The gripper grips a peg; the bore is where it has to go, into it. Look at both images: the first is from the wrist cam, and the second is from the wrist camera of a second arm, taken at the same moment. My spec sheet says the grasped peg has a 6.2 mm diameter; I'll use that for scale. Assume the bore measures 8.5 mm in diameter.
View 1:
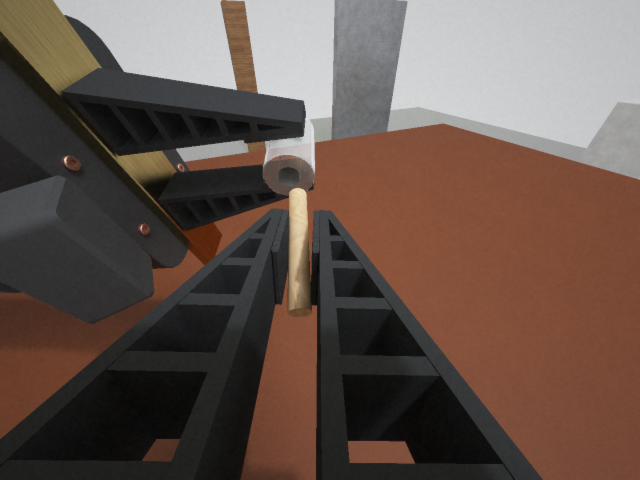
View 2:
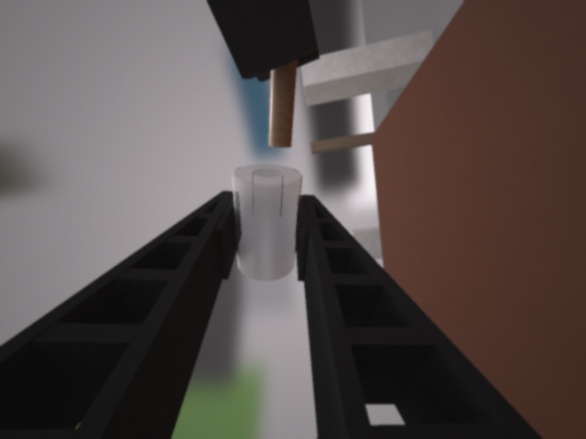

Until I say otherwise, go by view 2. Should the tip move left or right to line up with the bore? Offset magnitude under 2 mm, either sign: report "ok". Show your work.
Tip at (280, 145), bore at (267, 172)
Gap along the axis ≈ 6.8 mm
Pushed straight in, it lands at (279, 170)
Its miss has a component of 11.1 px right
Scale that way ≈ 3.58 px/mm
Offset = 11.1 / 3.58 = 3.1 mm
So: left
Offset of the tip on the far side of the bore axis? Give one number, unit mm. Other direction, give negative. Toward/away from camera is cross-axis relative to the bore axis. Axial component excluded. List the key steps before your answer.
View 2: tip at (280, 145), bore at (267, 172)
View 1: tip at (297, 194), bore at (289, 177)
Let g be the gap along the axis, d the offset away from view 2's camera, and s the offset to the right in view 2
s ≈ 3.1 mm
In view 2 it looks 7.3 mm out along the axis: 0.96 g + 0.29 d - 0.01 s = 7.3
In view 1 it looks 3.6 mm across the axis (right is positive): 0.95 d + 0.33 s = 3.6
Solving: g = 6.8 mm, d = 2.7 mm
So: 2.7
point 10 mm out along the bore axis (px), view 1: (287, 195)
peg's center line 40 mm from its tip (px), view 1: (299, 301)
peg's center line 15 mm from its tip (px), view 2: (283, 81)
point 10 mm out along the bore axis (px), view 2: (268, 134)
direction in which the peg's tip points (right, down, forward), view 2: [-0.08, 0.90, 0.44]
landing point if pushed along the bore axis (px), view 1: (298, 182)
